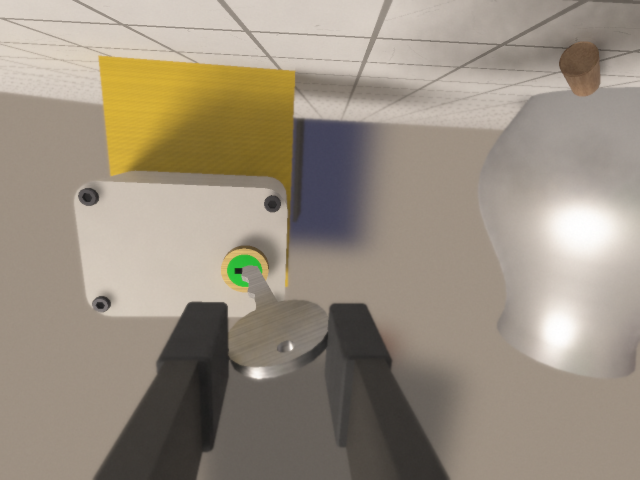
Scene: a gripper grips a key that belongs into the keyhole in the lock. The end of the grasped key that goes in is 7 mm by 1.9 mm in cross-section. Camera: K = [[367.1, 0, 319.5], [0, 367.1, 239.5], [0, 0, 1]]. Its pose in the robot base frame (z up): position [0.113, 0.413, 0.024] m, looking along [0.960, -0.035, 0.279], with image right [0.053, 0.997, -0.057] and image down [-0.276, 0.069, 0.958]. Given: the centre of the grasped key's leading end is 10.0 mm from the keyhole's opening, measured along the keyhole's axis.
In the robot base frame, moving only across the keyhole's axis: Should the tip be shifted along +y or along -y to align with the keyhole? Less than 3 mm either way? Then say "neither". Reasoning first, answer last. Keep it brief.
Move right ≈ -0.4 mm, along [0.15, 0.96, 0.24]
Move to the far side ≈ 5.0 mm, along [-0.04, -0.23, 0.97]
y: -0.4 × 0.96 + 5.0 × -0.23 = -1.5 mm
Answer: neither
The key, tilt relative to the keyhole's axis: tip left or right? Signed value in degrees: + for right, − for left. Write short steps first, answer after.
Tip at (246, 268)
50 mm back along its center line: (286, 350)
If it were straight, that would be at (224, 353)
The difference has a component of 59.8 px right
At about 4.64 px/mm, that's 59.8 / 4.64 = 12.9 mm
Its back end leans asin(12.9 / 50) = 15° that way, so its tip points left
Answer: -15
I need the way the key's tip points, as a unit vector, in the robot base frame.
[0.91, -0.41, -0.01]
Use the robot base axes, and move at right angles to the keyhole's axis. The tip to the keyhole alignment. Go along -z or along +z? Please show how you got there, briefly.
Move right ≈ -0.4 mm, along [0.15, 0.96, 0.24]
Move to the far side ≈ 5.0 mm, along [-0.04, -0.23, 0.97]
z: -0.4 × 0.24 + 5.0 × 0.97 = 4.8 mm
Answer: +z
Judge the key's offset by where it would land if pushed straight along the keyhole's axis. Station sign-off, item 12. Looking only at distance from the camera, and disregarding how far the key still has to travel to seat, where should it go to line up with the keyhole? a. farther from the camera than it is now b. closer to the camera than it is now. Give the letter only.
a
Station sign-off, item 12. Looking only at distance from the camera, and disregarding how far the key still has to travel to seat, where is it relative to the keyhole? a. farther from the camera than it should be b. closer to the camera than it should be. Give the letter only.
b
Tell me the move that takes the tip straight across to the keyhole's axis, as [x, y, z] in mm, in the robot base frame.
[-0.2, -1.5, 4.7]
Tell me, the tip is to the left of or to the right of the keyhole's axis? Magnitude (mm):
Right, 0.4 mm
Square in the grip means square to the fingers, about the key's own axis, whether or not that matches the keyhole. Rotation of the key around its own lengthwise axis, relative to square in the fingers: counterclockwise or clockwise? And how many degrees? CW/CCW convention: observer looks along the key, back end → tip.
Counterclockwise, 15°
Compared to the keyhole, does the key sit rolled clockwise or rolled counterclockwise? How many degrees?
Counterclockwise, 15°
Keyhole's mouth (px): (244, 270)
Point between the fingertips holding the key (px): (278, 341)
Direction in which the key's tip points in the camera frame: [-0.35, -0.29, 0.89]
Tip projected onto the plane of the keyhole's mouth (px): (249, 258)
